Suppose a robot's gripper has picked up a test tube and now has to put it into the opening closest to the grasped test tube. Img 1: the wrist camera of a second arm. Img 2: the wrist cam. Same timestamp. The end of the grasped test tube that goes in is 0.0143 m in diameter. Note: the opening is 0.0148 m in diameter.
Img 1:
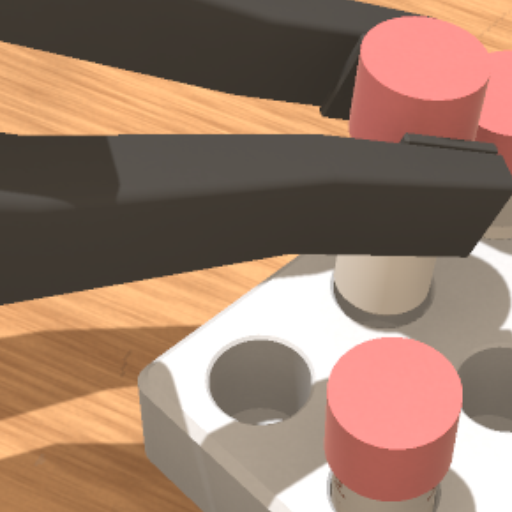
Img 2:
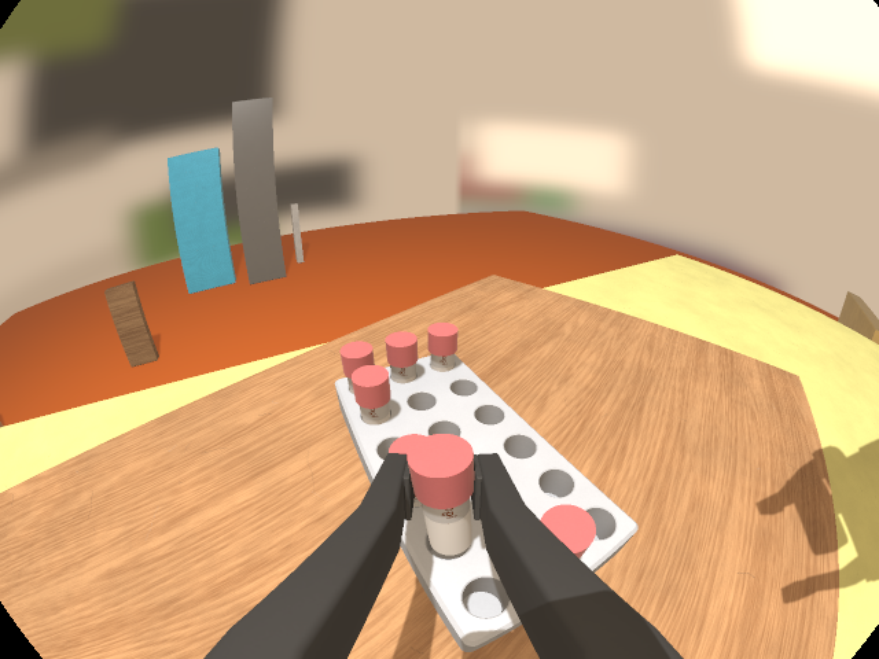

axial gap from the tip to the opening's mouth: 2.0 mm
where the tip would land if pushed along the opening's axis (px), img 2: (450, 542)
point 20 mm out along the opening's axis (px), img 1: (391, 198)
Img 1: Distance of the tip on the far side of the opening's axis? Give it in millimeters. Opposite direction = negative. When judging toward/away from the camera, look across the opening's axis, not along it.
-1.2
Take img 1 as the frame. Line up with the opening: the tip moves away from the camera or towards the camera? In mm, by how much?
1.2 mm away
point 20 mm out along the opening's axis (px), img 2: (448, 512)
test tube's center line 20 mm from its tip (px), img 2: (446, 505)
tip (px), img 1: (380, 283)
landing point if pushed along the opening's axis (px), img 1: (380, 292)
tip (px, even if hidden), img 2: (450, 539)
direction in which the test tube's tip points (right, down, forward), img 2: [0.07, 0.94, 0.33]
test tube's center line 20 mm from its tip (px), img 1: (400, 184)
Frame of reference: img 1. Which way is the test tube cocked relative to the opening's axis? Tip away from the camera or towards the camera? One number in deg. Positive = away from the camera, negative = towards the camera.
-7
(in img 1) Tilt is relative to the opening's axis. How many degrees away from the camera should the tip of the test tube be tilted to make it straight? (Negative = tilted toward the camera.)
7°
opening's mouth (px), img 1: (382, 286)
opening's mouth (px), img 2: (447, 540)
